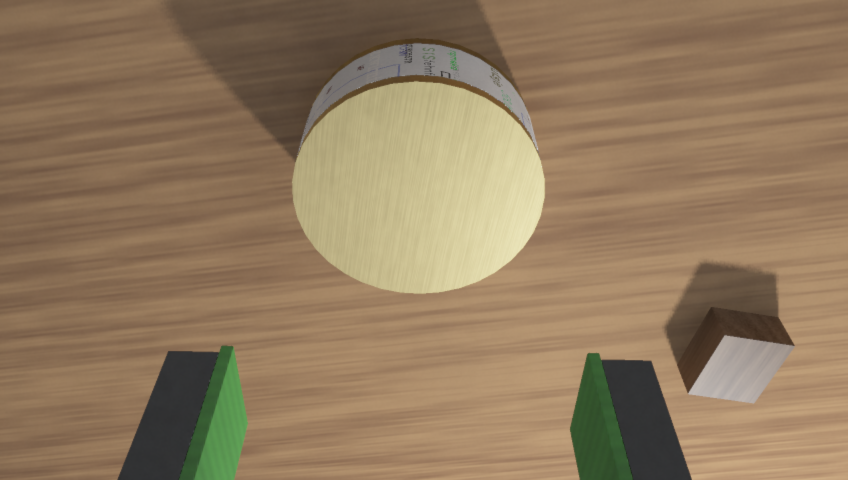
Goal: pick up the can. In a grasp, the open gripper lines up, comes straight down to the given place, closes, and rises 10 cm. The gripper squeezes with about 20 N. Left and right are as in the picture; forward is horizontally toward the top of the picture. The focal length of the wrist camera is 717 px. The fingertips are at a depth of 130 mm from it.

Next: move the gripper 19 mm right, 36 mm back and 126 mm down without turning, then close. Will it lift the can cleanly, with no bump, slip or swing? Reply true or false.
false

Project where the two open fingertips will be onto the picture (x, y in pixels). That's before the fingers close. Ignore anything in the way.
[383, 181] and [556, 185]

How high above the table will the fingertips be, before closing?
23 mm

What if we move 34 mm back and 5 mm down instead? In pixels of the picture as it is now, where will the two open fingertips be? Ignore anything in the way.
[270, 474] and [553, 479]

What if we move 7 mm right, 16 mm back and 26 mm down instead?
[309, 344] and [580, 350]

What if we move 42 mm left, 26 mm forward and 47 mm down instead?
[68, 134] and [356, 141]

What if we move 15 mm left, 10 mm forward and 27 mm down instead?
[185, 248] and [486, 254]

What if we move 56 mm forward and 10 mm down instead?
[196, 71] and [615, 82]

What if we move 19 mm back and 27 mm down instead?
[278, 352] and [546, 358]
